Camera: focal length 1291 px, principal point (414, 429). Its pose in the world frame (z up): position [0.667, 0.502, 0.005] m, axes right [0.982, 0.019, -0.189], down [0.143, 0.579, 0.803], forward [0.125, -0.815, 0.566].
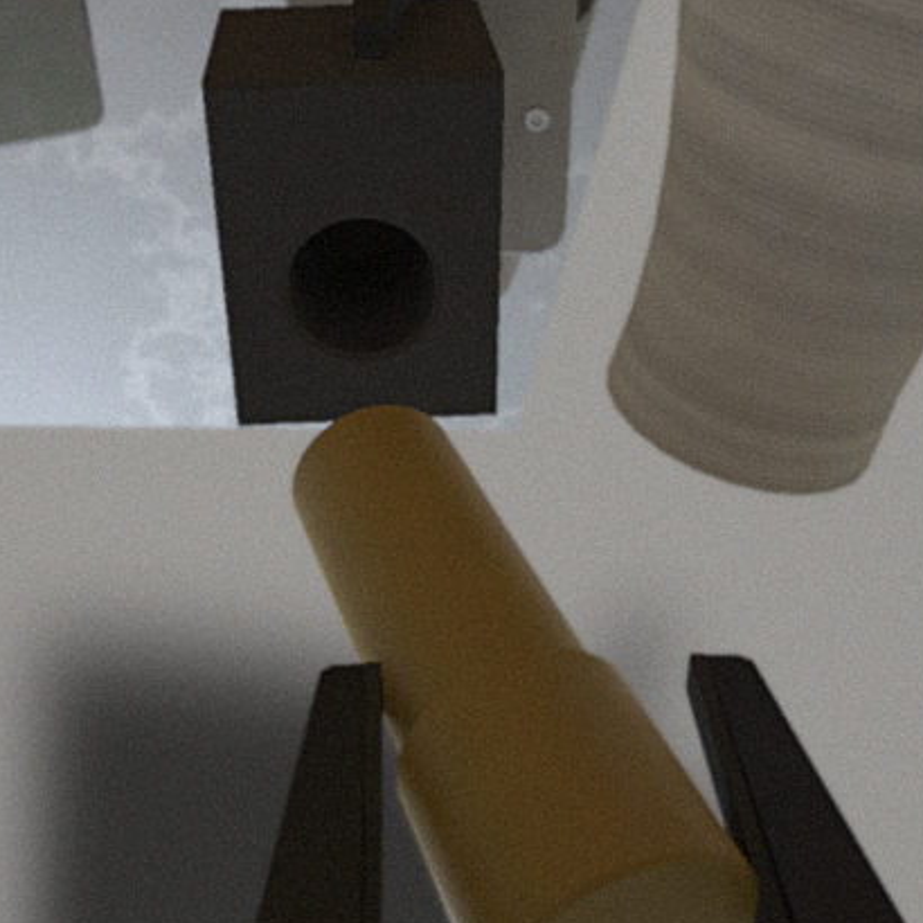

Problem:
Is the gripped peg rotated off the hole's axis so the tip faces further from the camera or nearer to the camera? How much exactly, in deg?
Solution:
Nearer, 0.8°

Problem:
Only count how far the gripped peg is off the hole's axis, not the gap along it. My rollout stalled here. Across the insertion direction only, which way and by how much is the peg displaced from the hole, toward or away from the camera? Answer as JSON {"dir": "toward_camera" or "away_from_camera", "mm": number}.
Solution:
{"dir": "away_from_camera", "mm": 7.1}

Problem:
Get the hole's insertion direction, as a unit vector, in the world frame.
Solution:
[-0.03, -1.00, 0.06]

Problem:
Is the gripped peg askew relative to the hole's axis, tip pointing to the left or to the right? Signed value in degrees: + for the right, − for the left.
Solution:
-14.9

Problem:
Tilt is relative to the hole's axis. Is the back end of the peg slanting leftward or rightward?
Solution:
It slants rightward.

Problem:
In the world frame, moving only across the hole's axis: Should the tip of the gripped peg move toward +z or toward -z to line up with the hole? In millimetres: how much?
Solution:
-z, 6.8 mm

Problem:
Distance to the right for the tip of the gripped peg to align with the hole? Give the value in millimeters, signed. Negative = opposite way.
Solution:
-0.2
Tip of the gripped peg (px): (374, 478)
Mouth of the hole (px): (362, 290)
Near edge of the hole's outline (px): (358, 221)
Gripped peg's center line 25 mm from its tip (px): (455, 631)
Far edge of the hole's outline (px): (365, 355)
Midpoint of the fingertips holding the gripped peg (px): (534, 673)
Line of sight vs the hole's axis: 26.3°
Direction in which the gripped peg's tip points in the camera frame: [-0.31, -0.52, 0.80]

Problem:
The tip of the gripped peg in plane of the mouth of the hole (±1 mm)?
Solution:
No
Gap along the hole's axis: 29.9 mm
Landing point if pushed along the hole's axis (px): (366, 341)
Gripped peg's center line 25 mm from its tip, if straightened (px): (383, 639)
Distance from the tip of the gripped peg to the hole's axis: 7.1 mm
